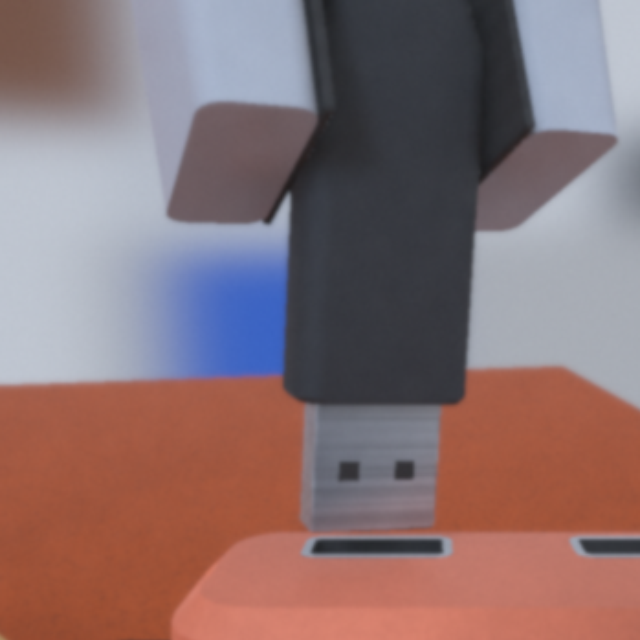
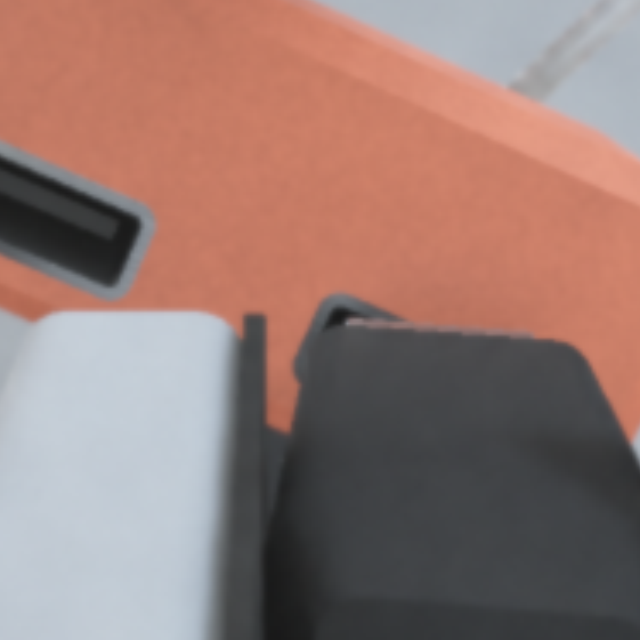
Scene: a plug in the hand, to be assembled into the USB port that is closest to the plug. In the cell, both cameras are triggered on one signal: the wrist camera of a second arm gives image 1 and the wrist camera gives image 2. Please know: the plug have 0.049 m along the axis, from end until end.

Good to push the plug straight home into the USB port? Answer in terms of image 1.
Not yet. Tilt the plug's rear end 3° to the left, pivoting on its tip. Roll it 21° clockwise, as seen from its rear end. Shift the plug 1 mm to the right and 3 mm away from the viewer. Then push it straight in.
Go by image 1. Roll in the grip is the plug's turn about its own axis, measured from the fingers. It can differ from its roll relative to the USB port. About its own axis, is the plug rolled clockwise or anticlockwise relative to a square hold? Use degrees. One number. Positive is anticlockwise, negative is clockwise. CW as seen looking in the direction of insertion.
-4
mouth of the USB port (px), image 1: (377, 546)
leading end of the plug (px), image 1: (367, 524)
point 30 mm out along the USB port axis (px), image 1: (375, 235)
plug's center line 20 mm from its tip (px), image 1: (377, 312)
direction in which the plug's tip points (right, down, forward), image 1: [-0.06, 0.99, 0.11]
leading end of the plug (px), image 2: (437, 358)
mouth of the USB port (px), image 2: (405, 375)
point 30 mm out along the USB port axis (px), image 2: (443, 547)
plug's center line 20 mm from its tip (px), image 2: (449, 448)
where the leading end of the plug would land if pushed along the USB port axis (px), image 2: (433, 346)
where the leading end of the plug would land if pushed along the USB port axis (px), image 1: (367, 554)
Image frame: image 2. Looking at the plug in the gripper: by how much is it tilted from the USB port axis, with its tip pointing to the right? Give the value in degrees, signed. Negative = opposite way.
2
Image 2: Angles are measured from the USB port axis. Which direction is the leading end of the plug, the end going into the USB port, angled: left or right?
right
